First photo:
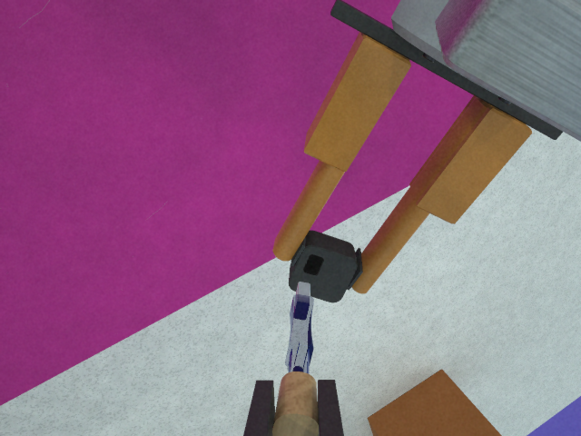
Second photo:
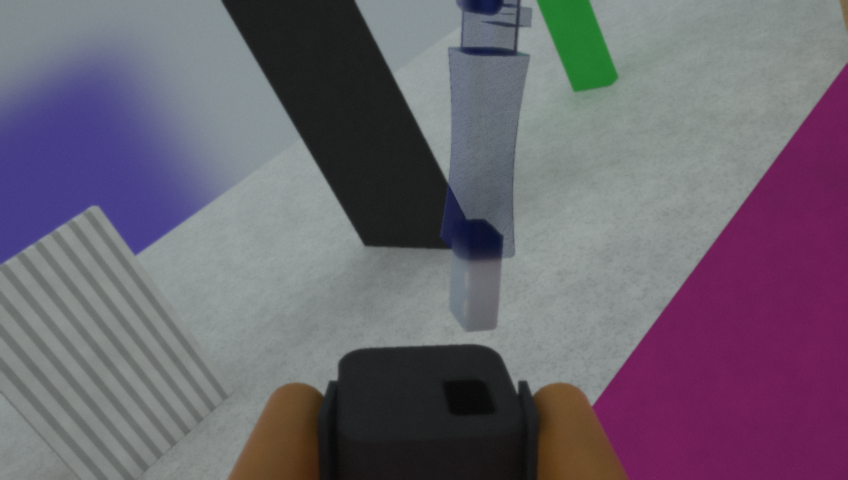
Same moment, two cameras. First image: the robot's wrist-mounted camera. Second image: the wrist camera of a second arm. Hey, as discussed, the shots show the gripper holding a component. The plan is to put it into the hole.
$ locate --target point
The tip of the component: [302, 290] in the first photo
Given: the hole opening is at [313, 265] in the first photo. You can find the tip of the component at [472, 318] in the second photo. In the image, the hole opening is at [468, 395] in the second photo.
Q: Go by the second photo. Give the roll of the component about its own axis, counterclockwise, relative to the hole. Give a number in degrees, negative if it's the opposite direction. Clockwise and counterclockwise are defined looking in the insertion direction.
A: +9.4
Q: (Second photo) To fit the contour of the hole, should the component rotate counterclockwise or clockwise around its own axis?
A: clockwise
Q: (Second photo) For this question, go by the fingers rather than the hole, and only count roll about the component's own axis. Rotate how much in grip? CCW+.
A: +11.8°
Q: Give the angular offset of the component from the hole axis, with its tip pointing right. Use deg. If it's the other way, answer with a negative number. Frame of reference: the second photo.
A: -1.1
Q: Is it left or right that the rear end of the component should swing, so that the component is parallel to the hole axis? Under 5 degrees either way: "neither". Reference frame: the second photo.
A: neither
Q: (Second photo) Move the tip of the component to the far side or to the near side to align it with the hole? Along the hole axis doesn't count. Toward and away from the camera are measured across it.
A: near side
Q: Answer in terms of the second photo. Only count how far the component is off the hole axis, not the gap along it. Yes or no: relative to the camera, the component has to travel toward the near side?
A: Yes
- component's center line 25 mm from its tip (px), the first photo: [301, 321]
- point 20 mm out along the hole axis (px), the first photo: [313, 287]
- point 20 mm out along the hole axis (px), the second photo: [472, 287]
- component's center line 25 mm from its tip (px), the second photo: [480, 186]
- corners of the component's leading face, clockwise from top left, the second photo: [448, 308], [478, 306], [497, 329], [465, 332]
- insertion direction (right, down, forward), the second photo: [-0.01, 0.94, 0.33]
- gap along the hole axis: 9.5 mm
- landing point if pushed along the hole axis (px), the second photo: [470, 365]
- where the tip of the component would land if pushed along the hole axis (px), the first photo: [302, 279]
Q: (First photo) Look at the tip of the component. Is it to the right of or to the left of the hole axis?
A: left
